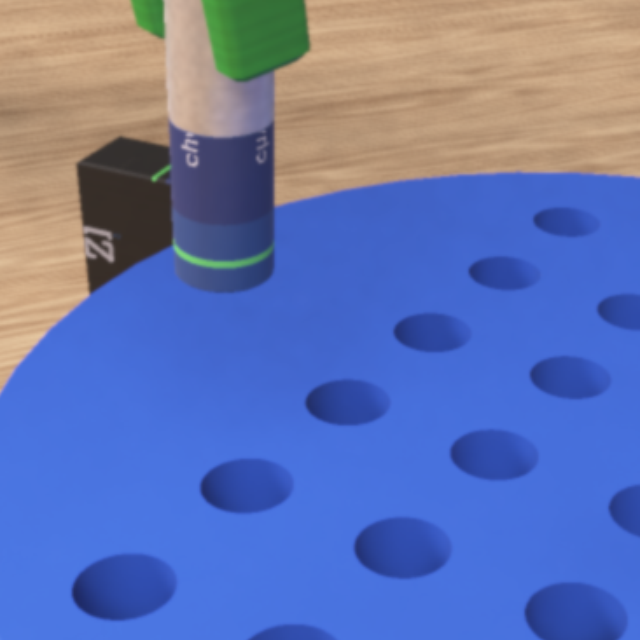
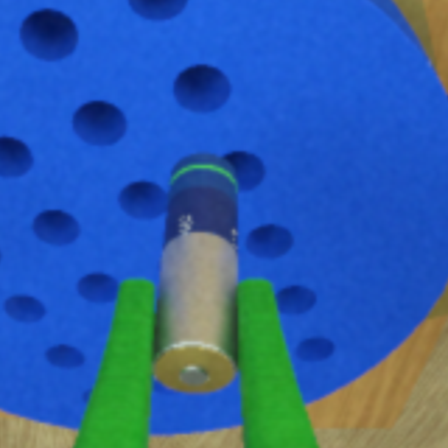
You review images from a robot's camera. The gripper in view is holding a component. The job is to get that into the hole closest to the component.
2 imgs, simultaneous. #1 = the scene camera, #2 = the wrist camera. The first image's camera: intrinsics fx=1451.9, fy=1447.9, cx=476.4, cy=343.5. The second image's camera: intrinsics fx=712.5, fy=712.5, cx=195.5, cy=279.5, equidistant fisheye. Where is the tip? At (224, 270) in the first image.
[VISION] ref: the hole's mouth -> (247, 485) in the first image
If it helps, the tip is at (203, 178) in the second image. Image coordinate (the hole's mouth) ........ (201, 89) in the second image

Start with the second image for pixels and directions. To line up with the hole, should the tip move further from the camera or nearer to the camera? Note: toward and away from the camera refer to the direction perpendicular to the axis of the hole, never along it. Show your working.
The second image: tip at (203, 178), hole at (201, 89)
The first image: tip at (224, 270), hole at (247, 485)
Let g be the gap along the axis, d the offset away from the second image's camera, and s the offset to the right in the second image
s ≈ 0.1 mm
In the second image it looks 18.9 mm out along the axis: 0.52 g + 0.85 d = 18.9
In the first image it looks 31.4 mm out along the axis: 0.81 g + 0.31 d + 0.5 s = 31.4
Solving: g = 39.4 mm, d = -1.9 mm
=> Further
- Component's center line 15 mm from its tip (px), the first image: (223, 177)
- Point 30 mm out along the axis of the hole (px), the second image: (202, 159)
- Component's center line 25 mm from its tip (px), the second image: (199, 262)
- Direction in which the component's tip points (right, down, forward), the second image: [0.04, -0.73, 0.68]
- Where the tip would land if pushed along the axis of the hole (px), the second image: (202, 82)
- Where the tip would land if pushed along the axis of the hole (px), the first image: (234, 490)
